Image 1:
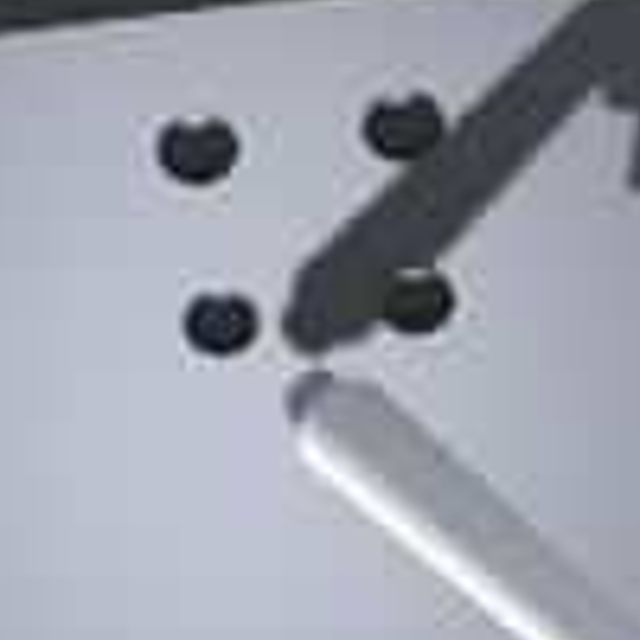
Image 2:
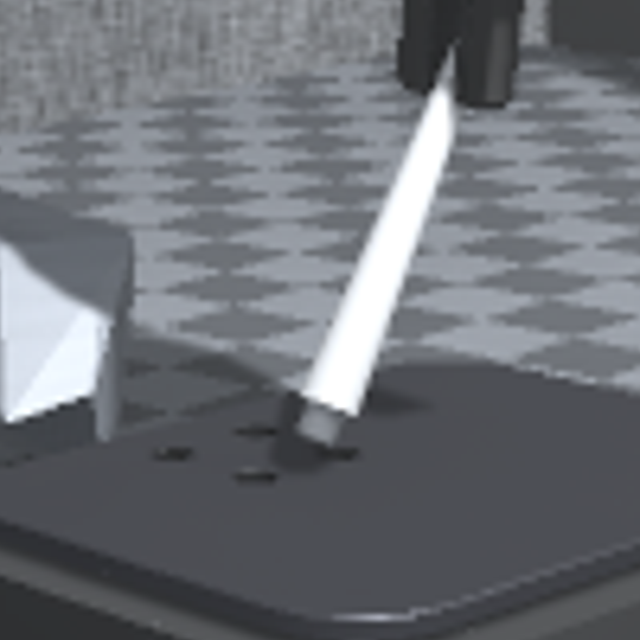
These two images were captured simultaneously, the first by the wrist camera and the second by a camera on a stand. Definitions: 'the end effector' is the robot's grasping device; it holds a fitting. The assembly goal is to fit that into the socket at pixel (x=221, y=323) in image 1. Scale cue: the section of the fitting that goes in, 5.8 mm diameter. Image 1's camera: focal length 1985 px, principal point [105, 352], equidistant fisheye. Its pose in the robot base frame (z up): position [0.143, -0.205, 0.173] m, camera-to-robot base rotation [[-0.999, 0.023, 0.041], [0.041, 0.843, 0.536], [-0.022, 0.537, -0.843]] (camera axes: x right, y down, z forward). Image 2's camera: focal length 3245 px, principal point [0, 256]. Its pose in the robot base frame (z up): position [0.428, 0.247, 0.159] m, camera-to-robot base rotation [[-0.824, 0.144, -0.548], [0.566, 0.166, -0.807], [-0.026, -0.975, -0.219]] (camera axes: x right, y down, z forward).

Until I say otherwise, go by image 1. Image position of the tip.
[309, 396]
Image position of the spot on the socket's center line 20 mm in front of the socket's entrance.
[228, 453]
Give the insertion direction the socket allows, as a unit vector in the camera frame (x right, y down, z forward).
[0.02, -0.54, 0.84]
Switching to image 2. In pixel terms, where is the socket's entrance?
[255, 477]
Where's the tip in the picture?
[314, 439]
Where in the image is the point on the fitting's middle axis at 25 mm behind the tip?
[376, 282]
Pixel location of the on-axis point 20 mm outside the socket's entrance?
[254, 345]
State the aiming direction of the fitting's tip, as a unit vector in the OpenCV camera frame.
[-0.38, 0.92, -0.08]
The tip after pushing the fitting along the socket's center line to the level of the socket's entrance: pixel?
[314, 474]
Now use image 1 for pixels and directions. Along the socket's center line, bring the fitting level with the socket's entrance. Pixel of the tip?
[306, 363]
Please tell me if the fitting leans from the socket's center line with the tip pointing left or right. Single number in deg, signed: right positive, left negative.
-29
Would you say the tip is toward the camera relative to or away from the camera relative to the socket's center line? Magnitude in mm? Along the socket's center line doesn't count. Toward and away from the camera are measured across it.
5 mm away
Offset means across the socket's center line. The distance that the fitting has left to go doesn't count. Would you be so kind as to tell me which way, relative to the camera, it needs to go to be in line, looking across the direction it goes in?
Toward the camera
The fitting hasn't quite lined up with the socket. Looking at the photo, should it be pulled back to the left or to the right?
It should be pulled back to the left.
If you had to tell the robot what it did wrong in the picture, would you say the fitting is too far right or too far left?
I'd say it's too far right.
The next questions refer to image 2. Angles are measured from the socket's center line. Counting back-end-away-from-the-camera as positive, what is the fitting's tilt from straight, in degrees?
20 degrees
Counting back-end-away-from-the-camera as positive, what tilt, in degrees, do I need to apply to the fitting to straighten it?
-20 degrees
